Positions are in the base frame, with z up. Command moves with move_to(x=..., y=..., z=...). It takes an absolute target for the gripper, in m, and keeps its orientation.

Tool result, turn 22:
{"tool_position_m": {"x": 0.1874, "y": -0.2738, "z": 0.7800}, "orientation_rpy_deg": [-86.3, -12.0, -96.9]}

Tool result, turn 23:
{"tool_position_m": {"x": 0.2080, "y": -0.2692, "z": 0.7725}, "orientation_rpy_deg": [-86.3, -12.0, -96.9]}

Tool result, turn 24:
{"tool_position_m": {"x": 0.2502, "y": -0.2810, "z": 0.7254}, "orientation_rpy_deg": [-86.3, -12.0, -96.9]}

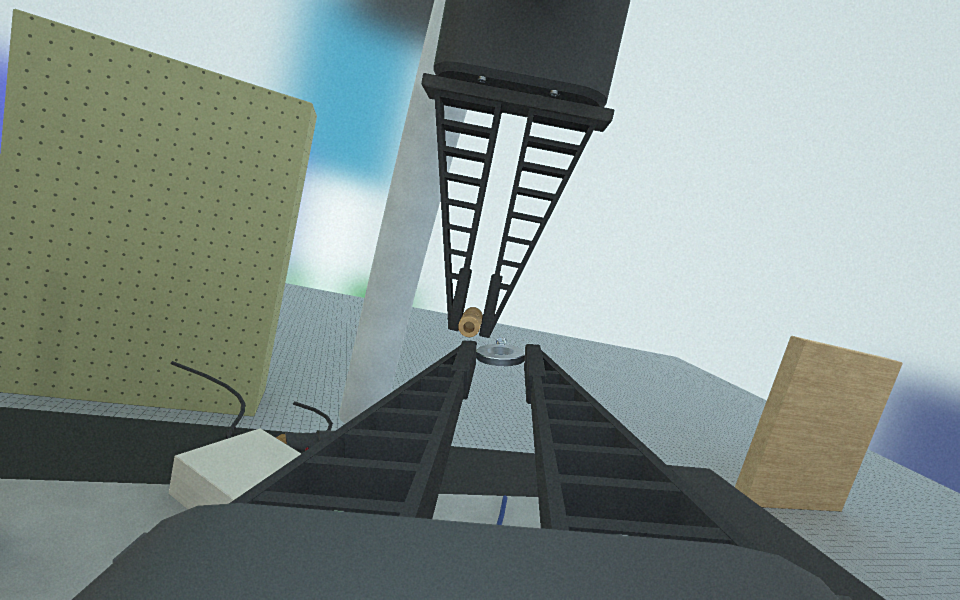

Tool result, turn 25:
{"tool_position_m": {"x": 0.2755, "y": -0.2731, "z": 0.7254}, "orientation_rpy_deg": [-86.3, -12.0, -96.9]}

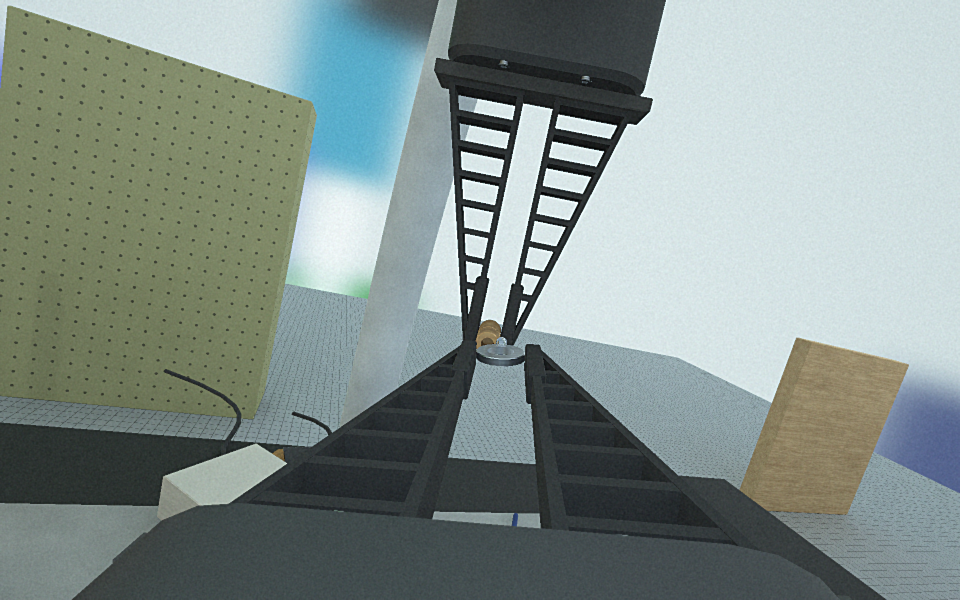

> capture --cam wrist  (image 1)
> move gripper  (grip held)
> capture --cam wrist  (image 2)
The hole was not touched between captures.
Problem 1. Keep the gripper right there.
move_to(x=0.2755, y=-0.2731, z=0.7254)
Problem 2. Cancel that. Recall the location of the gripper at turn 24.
{"x": 0.2502, "y": -0.2810, "z": 0.7254}
